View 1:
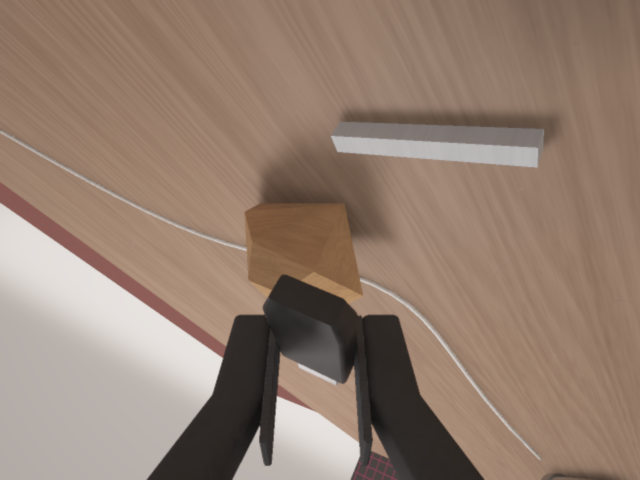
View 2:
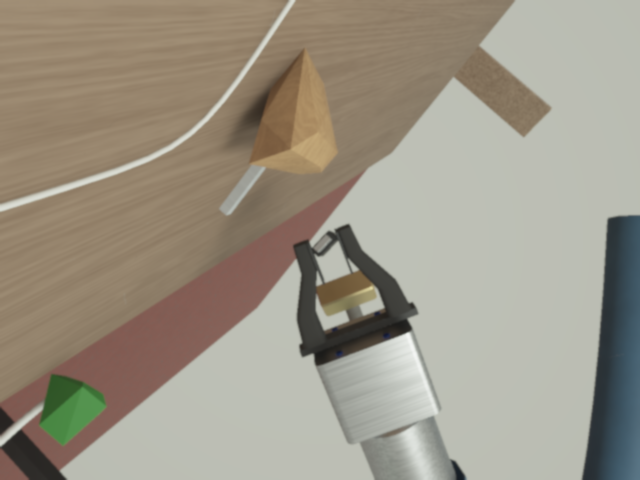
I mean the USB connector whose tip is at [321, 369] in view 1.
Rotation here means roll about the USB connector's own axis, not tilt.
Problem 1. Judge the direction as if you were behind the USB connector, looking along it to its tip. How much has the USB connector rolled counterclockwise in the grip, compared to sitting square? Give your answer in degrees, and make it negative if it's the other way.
-26

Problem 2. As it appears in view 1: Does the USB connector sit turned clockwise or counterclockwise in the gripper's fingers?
Clockwise

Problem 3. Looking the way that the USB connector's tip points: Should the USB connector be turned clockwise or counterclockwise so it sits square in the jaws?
Counterclockwise

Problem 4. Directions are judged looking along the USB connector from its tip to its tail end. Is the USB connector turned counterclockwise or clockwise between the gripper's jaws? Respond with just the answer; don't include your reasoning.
Counterclockwise
